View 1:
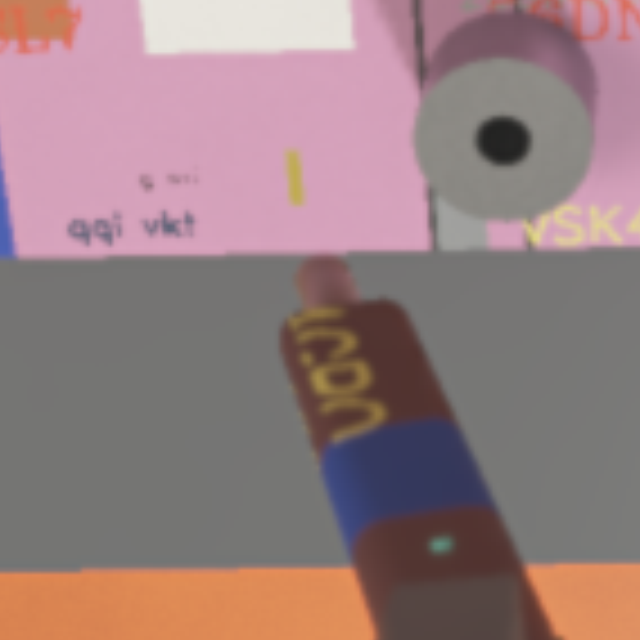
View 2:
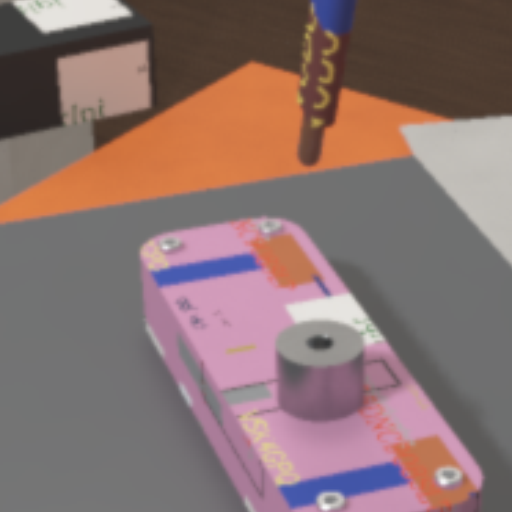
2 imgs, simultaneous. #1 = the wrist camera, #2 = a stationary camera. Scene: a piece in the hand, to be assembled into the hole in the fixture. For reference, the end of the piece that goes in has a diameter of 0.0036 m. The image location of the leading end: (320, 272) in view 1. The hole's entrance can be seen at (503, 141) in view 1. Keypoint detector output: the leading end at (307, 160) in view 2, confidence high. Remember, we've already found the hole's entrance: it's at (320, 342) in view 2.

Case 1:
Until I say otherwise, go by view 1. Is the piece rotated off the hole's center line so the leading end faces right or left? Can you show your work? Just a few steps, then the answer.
Leading end at (320, 272)
30 mm back along its center line: (408, 494)
If it were straight, that would be at (246, 527)
The difference has a component of 151.2 px right
At about 18.7 px/mm, that's 151.2 / 18.7 = 8.1 mm
Its back end leans asin(8.1 / 30) = 16° that way, so its leading end points left
Final answer: left
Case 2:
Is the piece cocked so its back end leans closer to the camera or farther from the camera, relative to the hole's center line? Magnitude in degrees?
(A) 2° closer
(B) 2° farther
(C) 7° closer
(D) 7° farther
C
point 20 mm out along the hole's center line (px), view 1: (483, 264)
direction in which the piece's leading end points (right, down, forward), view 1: [-0.27, -0.38, 0.89]
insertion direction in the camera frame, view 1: [0.02, -0.44, 0.90]
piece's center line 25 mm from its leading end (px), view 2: (330, 20)
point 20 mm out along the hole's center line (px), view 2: (319, 221)
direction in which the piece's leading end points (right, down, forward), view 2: [-0.14, 0.60, 0.79]
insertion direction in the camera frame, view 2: [0.00, 0.79, 0.61]
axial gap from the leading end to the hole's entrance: 24.4 mm
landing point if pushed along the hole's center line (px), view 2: (309, 307)
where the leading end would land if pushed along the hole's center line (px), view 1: (363, 121)
